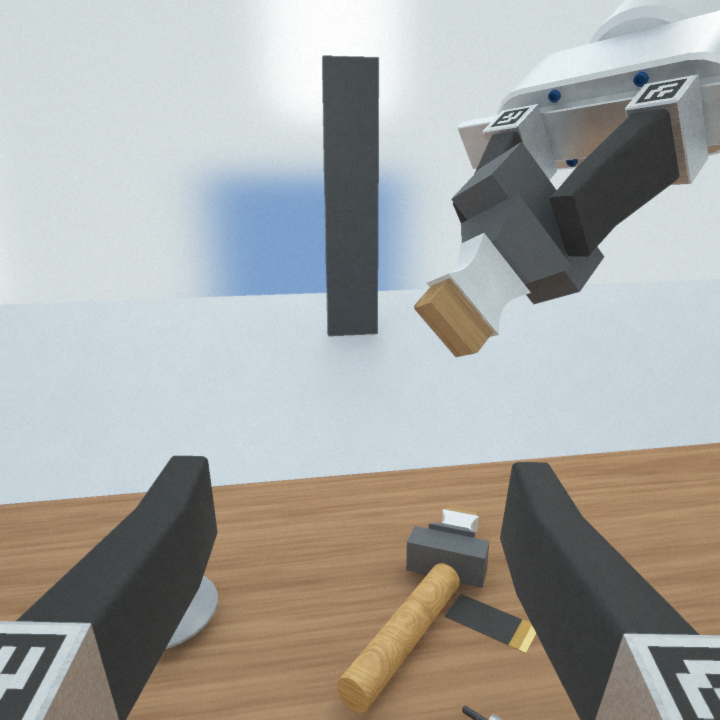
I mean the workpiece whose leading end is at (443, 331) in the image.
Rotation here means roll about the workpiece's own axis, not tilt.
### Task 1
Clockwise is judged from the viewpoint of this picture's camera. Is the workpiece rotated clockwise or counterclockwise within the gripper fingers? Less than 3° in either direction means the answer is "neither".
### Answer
counterclockwise
